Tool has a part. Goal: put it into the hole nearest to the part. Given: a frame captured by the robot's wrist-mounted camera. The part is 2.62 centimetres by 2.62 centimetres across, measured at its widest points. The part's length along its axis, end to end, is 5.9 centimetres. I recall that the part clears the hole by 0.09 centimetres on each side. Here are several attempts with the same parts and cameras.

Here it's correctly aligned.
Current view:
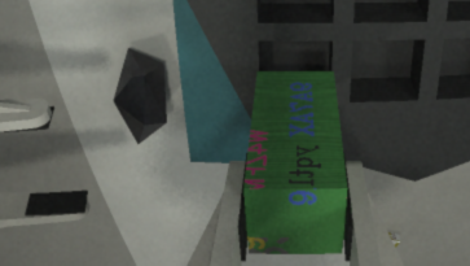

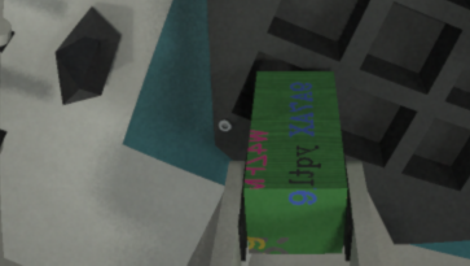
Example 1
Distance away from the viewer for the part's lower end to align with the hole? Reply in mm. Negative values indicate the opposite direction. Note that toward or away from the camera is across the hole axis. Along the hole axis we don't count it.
1
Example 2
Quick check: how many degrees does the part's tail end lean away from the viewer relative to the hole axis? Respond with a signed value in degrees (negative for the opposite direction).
4.8
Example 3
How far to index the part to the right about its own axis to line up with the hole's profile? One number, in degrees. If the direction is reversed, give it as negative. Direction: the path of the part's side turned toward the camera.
22.9
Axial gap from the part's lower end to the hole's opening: 6 mm

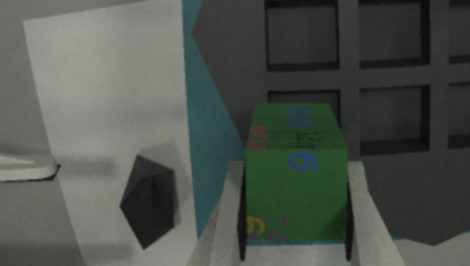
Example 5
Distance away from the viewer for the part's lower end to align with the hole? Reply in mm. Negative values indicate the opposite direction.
-1
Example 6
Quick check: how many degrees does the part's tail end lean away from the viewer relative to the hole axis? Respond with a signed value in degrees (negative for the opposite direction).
-2.7
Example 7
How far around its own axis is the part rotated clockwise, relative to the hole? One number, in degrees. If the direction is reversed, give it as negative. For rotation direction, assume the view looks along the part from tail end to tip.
1.8
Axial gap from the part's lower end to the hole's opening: 15 mm

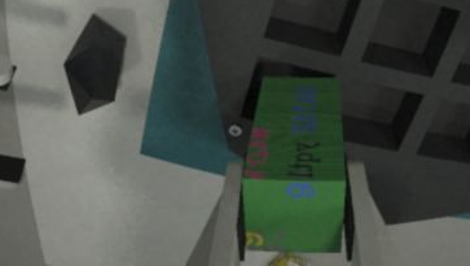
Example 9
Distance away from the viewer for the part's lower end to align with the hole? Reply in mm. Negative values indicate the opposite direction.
-2
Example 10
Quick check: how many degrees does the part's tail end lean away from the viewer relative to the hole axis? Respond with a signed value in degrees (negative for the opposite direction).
-4.8
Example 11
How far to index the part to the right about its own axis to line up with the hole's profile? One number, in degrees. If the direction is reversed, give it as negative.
16.1
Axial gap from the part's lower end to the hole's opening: 6 mm
